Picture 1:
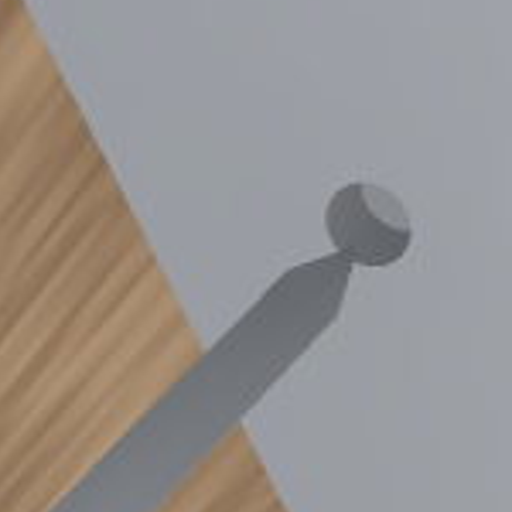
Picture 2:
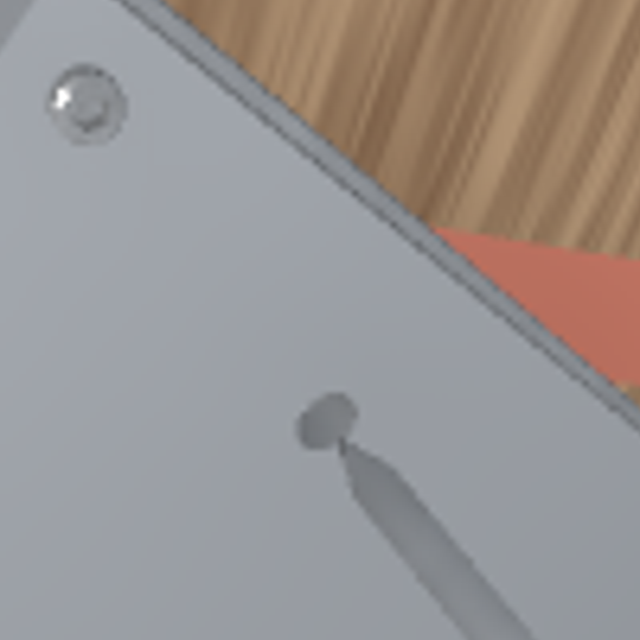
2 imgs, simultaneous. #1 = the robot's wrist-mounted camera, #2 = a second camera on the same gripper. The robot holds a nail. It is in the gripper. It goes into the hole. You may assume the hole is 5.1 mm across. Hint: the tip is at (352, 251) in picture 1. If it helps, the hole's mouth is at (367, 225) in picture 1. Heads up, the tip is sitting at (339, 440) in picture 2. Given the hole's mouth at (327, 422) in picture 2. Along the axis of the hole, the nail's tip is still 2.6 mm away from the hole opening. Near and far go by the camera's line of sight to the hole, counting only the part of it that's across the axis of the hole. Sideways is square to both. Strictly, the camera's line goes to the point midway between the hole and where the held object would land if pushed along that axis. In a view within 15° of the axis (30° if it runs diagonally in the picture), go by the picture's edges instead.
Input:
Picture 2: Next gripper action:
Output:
It's lined up and straight, so guide it straight in.

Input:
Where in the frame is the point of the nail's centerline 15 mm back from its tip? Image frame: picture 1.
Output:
(226, 382)

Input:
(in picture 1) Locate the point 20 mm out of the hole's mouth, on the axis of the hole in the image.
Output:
(200, 398)

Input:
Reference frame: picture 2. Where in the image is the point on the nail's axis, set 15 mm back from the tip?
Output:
(442, 567)

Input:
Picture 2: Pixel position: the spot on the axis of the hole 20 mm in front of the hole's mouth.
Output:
(463, 589)

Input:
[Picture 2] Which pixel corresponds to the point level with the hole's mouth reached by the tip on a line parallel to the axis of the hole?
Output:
(323, 420)

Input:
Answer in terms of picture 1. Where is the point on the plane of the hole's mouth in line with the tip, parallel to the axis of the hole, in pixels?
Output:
(372, 231)

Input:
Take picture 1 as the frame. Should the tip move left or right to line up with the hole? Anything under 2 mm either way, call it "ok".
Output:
ok
